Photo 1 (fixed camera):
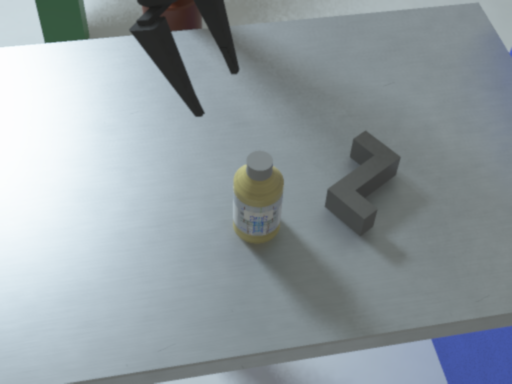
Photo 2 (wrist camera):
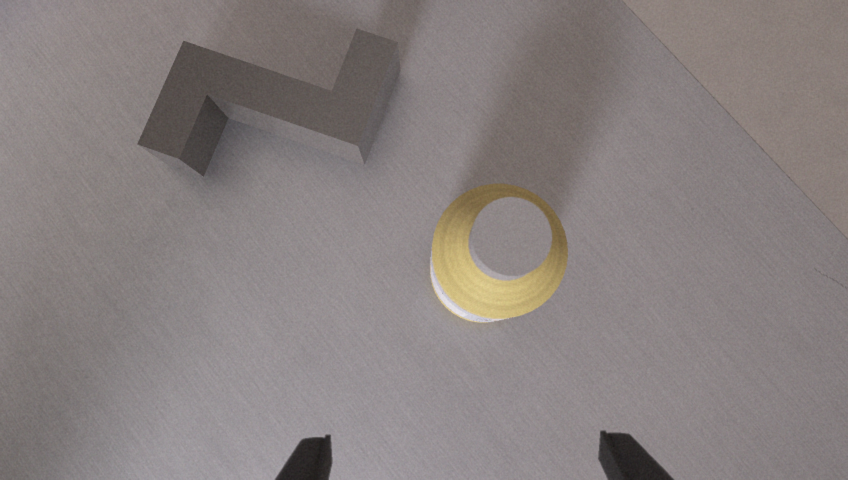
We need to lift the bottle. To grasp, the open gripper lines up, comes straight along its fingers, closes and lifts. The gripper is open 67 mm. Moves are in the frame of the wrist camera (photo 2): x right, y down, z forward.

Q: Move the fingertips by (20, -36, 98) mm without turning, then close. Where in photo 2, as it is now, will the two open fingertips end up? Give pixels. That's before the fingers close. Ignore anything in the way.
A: (416, 278) and (577, 276)

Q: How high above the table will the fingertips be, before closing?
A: 70 mm

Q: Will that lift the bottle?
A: Yes.

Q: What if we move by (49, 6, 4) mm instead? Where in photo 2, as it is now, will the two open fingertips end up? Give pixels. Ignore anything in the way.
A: (526, 467) and (786, 463)

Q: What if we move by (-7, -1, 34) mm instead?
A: (327, 406) and (545, 402)

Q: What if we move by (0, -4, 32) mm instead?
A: (347, 399) and (568, 395)

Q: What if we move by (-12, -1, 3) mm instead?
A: (286, 439) and (548, 435)
